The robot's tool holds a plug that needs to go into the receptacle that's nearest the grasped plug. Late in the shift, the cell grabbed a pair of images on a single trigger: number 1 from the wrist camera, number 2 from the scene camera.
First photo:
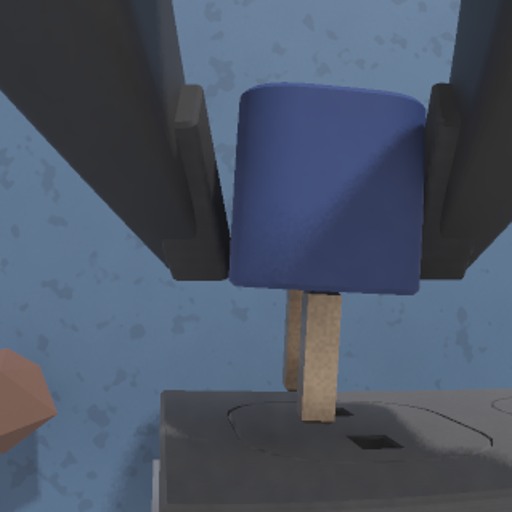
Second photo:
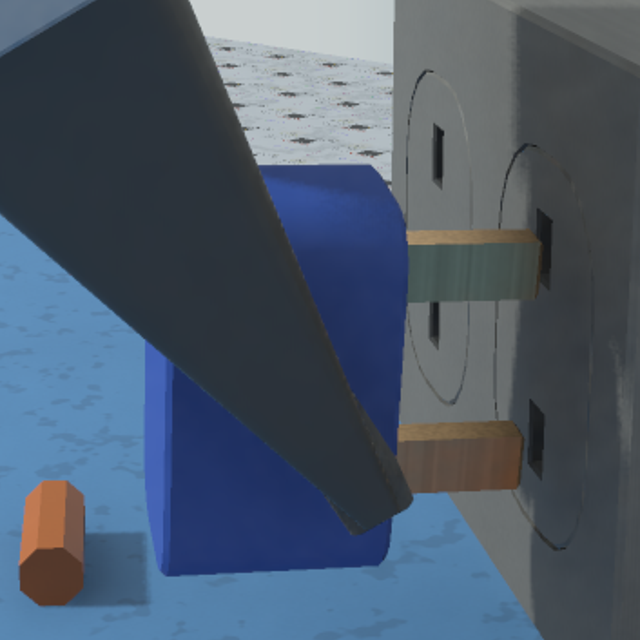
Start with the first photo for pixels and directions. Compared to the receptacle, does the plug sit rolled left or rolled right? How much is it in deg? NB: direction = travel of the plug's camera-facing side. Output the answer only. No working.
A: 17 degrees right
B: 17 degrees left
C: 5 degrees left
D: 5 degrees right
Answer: C
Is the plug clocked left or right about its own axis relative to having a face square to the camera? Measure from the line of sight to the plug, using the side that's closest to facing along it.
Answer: right
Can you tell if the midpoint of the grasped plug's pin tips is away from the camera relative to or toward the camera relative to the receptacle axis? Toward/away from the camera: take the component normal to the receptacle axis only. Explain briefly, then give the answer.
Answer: The first photo: leading end at (304, 402), receptacle at (351, 425)
The second photo: leading end at (527, 361), receptacle at (539, 345)
Let g be the gap along the axis, d the offset away from the first photo's camera, and s the offset to the right in the first photo
s ≈ -6.8 mm
In the first photo it looks 2.9 mm out along the axis: 0.98 g + 0.2 d + 0.01 s = 2.9
In the second photo it looks 1.5 mm across the axis (down is positive): 0.83 d - 0.55 s = 1.5
Solving: g = 3.6 mm, d = -2.7 mm
So: toward
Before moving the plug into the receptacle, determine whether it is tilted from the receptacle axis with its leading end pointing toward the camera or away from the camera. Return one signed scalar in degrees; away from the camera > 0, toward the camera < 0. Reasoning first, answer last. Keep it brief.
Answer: If it were straight, the plug would be seen about 81° from end-on
It's seen about 79° from end-on
Its rear end leans 81 - 79 = 2° toward the camera, so its leading end points away from the camera
So: +2
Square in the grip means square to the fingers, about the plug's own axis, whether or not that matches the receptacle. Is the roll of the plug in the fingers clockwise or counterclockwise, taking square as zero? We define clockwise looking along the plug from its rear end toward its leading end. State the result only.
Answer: counterclockwise
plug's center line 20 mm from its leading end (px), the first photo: (311, 260)
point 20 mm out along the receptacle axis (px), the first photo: (356, 287)
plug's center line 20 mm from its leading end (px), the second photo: (341, 366)
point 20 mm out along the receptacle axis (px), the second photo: (361, 356)
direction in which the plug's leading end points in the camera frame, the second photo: [0.98, -0.02, 0.18]
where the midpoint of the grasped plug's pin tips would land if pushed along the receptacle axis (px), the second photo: (560, 359)
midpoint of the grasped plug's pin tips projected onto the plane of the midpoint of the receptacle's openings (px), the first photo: (303, 427)
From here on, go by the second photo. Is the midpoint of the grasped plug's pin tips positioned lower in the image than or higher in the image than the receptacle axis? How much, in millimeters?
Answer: lower, 1.6 mm
